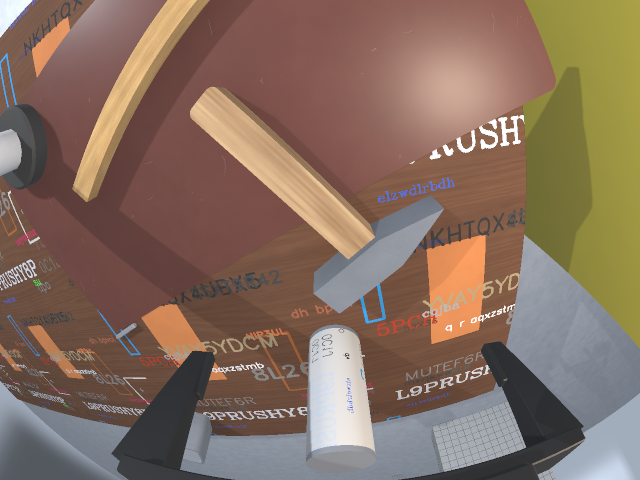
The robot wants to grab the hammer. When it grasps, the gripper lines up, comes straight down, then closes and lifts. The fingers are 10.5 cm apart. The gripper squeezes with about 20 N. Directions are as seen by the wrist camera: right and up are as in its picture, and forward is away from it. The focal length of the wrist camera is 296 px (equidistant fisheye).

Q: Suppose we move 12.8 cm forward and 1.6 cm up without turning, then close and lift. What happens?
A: It swings in the fingers, since they grip too far from its center of mass.

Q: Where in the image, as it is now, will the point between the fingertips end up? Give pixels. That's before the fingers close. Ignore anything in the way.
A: (336, 275)

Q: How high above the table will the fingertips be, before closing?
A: 2.5 cm

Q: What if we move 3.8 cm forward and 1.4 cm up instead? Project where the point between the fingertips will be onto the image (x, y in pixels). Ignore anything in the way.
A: (346, 301)

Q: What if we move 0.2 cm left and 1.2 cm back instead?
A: (352, 372)

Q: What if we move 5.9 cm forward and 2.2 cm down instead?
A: (342, 353)

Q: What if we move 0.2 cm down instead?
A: (354, 363)

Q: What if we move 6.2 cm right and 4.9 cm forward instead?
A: (453, 317)

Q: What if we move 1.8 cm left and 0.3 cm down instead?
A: (306, 367)

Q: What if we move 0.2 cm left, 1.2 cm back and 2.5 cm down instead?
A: (349, 432)

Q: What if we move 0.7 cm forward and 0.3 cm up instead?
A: (353, 344)
